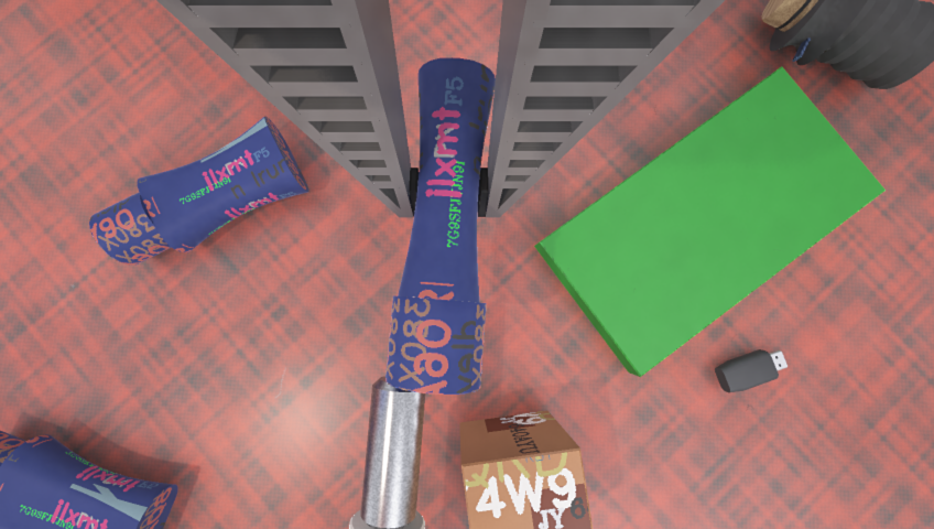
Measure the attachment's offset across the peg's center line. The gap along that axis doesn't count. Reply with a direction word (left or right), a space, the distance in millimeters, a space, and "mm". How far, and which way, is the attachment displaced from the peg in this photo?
right 9.6 mm
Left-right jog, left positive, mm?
9.6 mm
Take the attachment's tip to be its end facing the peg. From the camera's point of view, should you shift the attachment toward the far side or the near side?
The far side
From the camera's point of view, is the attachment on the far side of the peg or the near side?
The near side
